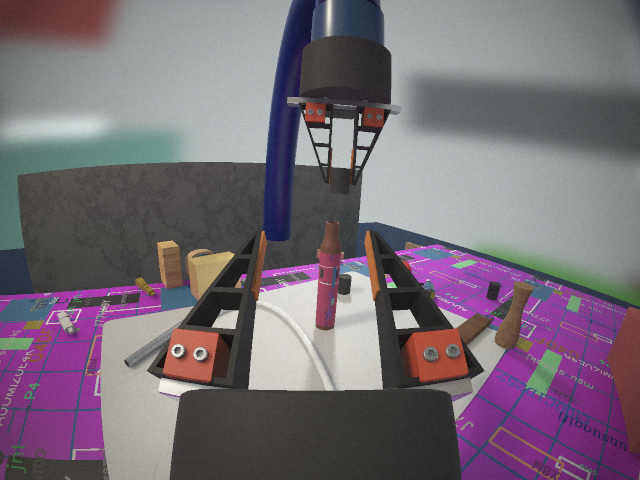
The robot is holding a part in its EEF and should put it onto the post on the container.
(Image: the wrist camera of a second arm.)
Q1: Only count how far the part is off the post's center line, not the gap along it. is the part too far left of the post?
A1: no
